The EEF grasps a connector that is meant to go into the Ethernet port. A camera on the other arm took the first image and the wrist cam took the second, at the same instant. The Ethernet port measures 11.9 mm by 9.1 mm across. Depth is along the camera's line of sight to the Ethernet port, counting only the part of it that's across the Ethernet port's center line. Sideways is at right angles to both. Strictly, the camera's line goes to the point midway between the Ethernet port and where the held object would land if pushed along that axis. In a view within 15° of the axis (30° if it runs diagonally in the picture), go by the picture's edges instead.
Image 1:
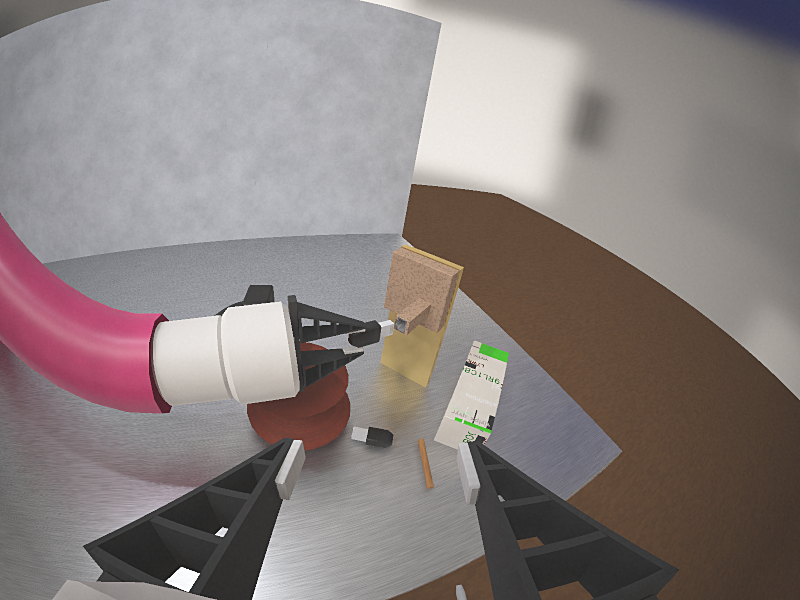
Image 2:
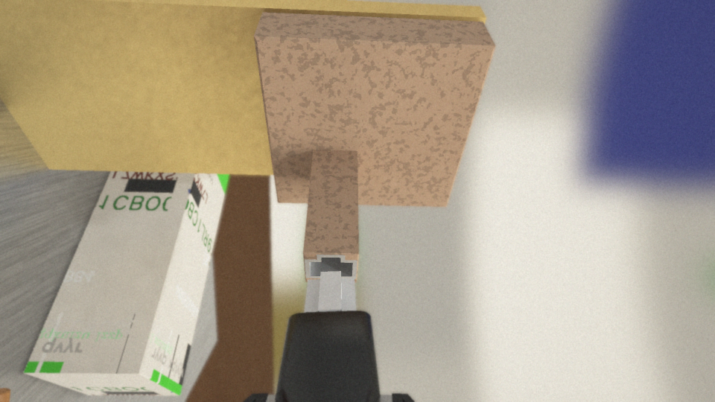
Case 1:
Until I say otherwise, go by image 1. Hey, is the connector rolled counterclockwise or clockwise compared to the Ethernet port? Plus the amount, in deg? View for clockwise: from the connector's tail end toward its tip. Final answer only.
counterclockwise, 3°
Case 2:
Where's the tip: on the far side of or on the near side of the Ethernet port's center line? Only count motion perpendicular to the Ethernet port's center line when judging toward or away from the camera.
far side
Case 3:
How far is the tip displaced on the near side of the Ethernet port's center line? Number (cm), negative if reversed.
-0.2
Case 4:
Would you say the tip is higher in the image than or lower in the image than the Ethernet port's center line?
higher
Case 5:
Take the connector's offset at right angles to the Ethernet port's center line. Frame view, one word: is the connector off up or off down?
up
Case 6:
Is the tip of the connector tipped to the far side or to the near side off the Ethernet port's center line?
near side
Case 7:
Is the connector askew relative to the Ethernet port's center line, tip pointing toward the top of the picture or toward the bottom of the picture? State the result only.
down
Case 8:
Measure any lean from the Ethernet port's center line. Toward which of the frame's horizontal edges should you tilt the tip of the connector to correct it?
Toward the top edge
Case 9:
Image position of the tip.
[391, 327]
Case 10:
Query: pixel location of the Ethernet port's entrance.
[401, 325]
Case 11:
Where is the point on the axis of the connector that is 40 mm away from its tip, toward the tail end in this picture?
[351, 338]
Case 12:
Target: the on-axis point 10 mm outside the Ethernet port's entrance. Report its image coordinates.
[395, 330]
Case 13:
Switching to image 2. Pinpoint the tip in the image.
[331, 289]
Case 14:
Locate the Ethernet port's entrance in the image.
[331, 269]
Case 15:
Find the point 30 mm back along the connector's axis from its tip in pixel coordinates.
[329, 387]
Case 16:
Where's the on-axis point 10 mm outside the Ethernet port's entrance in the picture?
[329, 301]
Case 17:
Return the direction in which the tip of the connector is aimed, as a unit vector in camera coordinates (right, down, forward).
[-0.04, -0.41, 0.91]
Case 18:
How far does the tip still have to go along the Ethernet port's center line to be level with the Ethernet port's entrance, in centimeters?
0.9 cm
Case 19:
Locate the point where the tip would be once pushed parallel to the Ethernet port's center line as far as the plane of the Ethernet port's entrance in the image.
[332, 259]
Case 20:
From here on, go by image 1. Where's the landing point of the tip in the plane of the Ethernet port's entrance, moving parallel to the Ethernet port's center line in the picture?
[397, 322]
